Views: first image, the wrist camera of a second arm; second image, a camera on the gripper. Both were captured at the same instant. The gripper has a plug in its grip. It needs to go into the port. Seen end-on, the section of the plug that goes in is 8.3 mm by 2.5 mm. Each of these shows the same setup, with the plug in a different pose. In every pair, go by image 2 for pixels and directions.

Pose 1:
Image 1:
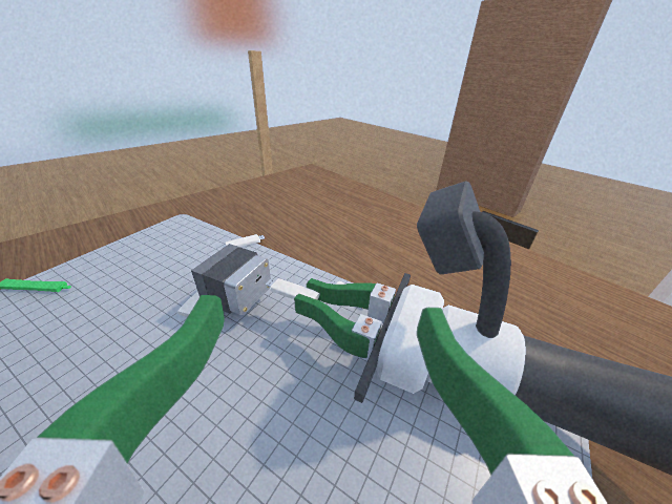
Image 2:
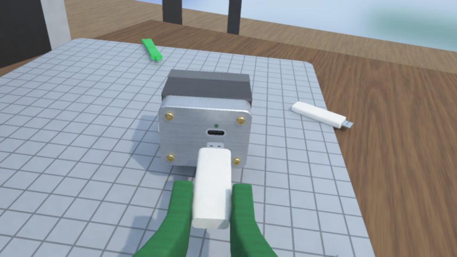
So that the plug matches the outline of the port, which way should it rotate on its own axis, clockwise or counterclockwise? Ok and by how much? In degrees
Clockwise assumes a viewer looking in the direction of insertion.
0°
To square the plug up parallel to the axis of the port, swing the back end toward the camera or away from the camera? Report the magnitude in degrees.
0°

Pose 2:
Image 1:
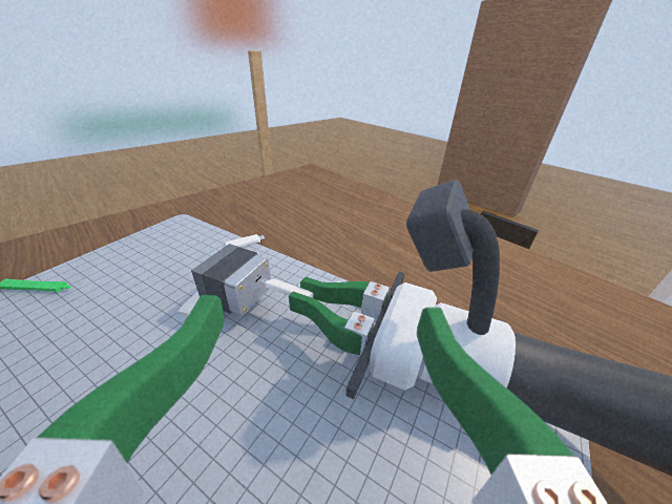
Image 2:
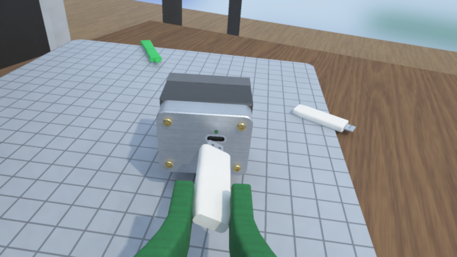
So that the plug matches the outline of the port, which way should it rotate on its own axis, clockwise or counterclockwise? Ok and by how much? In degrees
Counterclockwise, 25°
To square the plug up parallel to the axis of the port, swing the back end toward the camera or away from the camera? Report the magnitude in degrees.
0°

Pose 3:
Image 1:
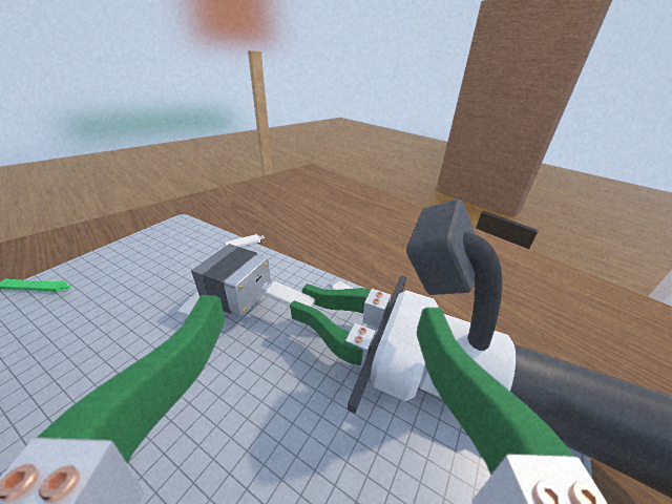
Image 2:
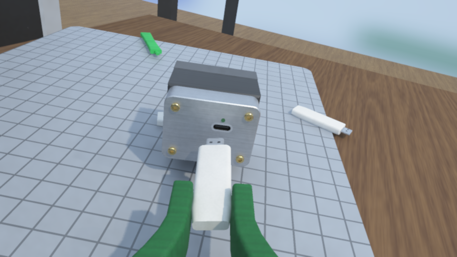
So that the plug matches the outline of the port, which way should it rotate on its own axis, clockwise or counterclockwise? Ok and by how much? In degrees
Clockwise, 10°
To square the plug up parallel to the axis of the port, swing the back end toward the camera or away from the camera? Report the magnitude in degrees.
Toward, 5°

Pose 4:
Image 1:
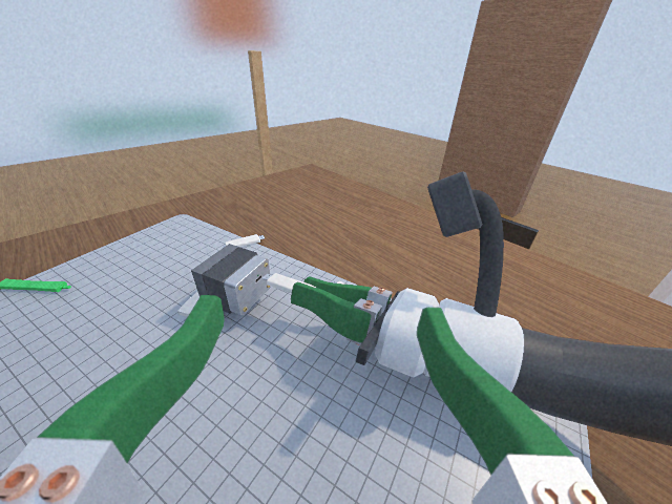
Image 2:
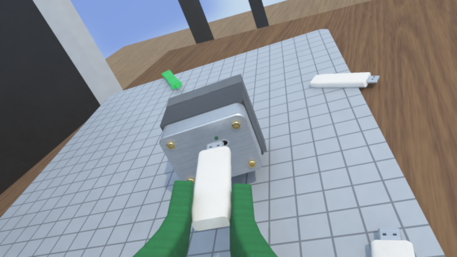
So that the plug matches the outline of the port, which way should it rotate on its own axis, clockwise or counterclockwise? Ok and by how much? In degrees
Counterclockwise, 6°
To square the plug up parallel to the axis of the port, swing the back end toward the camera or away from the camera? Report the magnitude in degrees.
0°

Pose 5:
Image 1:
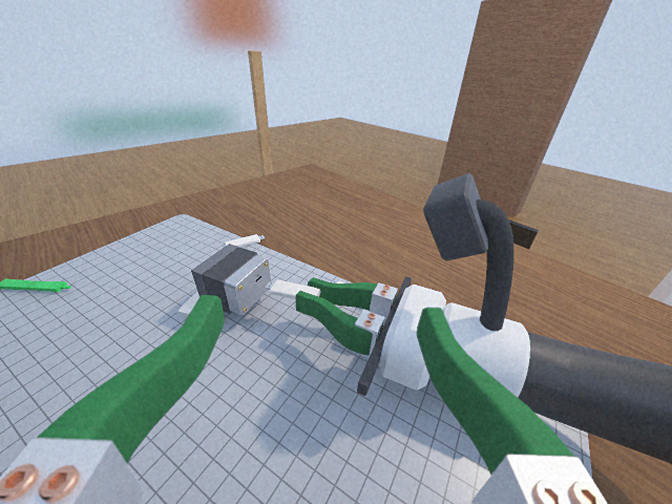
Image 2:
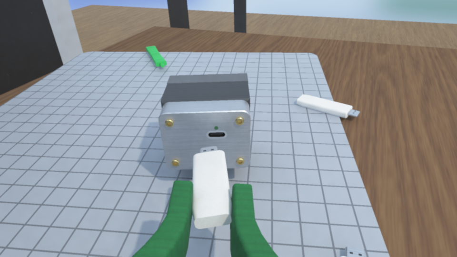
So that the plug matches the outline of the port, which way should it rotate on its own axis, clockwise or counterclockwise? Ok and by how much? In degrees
Clockwise, 5°
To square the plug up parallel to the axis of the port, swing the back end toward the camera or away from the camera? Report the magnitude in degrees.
Away, 5°

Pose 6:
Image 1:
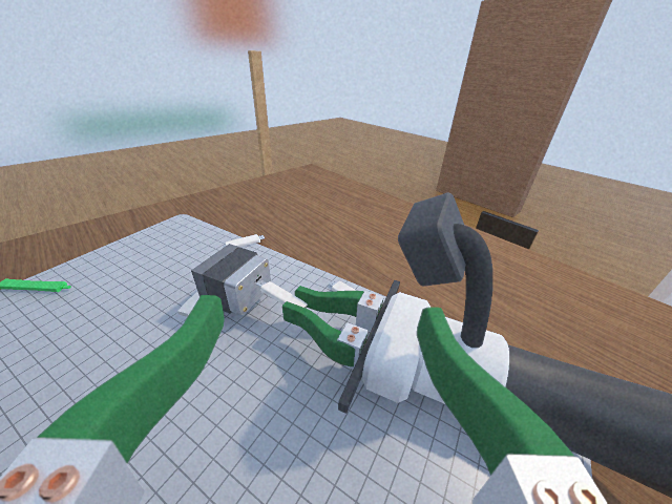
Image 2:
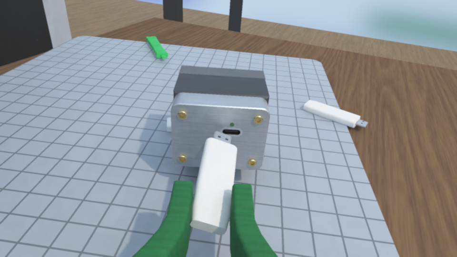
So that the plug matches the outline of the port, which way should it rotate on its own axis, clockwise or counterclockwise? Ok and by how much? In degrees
Counterclockwise, 18°
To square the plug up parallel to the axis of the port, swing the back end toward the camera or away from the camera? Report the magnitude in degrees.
Toward, 10°
